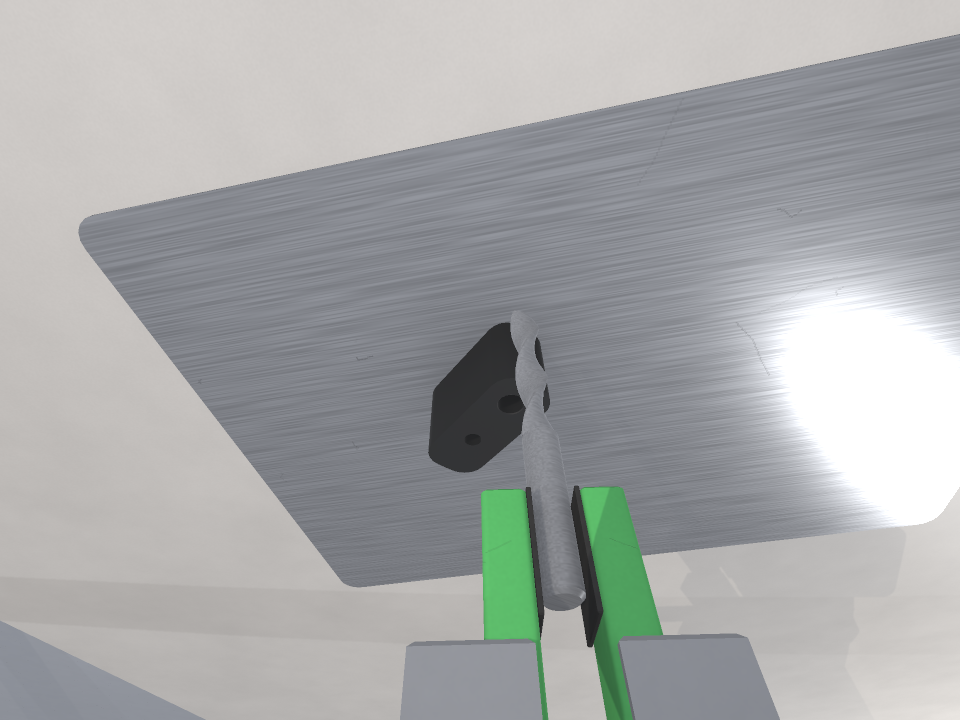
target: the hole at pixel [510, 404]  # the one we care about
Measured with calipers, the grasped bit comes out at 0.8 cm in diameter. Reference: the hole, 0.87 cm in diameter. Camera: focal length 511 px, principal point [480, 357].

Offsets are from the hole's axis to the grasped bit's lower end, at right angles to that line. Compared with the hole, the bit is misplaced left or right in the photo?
Right
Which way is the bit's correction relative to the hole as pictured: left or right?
Left
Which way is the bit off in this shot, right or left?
It's off to the right.
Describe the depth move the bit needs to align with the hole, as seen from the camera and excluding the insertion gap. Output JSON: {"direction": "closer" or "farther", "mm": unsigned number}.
{"direction": "farther", "mm": 34.6}
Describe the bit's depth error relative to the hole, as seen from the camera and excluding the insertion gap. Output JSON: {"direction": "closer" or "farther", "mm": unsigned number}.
{"direction": "closer", "mm": 34.6}
